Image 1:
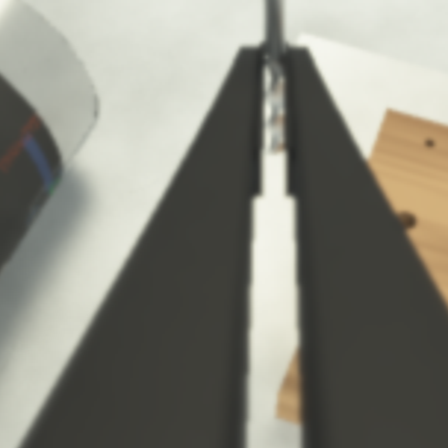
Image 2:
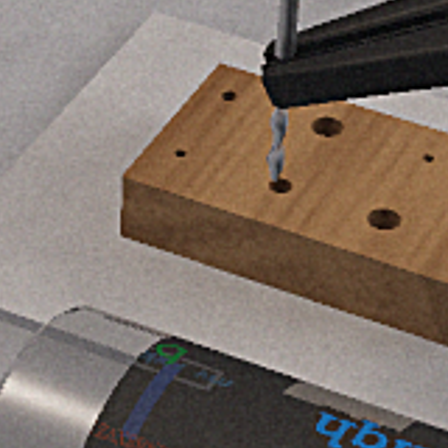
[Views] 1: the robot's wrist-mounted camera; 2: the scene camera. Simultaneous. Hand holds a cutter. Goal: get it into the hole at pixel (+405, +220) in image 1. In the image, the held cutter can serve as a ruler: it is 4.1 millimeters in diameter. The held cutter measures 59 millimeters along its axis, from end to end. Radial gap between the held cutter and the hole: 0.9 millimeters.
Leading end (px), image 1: (274, 151)
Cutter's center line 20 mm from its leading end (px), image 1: (275, 94)
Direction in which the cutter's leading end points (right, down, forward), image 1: [0.00, 0.70, 0.71]
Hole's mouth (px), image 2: (280, 185)
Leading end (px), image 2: (274, 174)
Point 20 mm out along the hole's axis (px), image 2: (284, 117)
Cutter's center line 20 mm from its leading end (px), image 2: (280, 102)
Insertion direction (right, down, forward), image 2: [-0.01, 0.74, 0.67]
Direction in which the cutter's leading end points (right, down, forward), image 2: [-0.03, 0.71, 0.70]
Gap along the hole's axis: 29.1 mm
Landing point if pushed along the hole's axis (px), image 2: (268, 277)
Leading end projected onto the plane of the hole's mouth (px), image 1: (271, 220)

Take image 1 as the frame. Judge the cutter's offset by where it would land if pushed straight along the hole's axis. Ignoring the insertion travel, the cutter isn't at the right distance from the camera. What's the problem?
It's too close to the camera.

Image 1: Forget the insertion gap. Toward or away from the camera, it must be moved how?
Away from the camera

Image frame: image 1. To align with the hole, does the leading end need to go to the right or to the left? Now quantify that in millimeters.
Right, 33.4 mm

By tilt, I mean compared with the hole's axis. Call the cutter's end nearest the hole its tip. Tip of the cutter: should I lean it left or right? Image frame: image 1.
Left.

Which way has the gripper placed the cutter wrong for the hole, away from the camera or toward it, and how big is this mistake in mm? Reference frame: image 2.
Toward the camera, 34.0 mm.

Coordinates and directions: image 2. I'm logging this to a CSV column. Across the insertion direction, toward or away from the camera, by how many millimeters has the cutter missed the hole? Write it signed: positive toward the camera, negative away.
34.0
